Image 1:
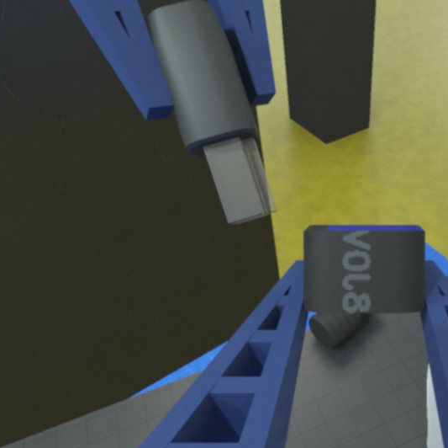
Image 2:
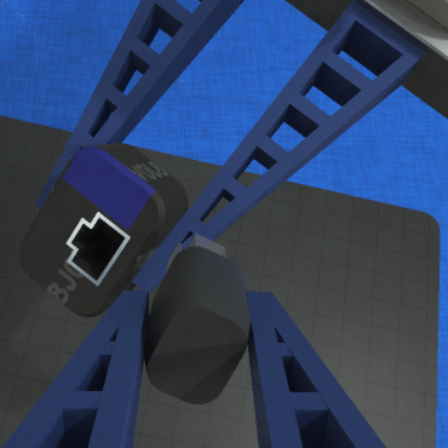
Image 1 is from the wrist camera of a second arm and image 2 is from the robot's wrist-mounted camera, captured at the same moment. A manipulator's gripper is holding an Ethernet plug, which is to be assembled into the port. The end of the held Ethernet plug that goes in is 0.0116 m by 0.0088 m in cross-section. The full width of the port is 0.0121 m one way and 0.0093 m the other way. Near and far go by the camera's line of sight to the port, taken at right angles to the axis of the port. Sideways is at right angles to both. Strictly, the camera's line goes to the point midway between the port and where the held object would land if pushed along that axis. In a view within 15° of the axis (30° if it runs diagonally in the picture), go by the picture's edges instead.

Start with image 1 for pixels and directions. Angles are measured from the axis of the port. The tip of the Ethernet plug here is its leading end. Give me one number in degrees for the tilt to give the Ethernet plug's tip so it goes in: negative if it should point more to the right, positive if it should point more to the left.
+17°
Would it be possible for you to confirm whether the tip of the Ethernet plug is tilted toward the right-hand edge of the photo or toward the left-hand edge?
It is tilted toward the right-hand edge.
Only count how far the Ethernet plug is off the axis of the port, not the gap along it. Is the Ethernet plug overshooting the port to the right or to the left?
left
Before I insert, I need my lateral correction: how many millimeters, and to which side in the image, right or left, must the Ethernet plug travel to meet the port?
21 mm, right
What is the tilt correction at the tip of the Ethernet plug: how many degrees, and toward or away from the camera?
2° toward the camera
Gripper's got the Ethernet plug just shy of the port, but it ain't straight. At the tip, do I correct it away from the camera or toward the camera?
Toward
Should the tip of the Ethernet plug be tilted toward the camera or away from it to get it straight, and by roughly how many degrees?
Toward the camera, 2°
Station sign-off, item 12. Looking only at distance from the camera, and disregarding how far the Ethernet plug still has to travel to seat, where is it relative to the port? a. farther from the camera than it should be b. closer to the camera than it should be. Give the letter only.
b
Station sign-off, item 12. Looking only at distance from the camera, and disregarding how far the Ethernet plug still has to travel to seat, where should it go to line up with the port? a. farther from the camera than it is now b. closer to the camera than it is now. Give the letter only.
a
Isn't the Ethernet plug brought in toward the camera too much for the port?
Yes
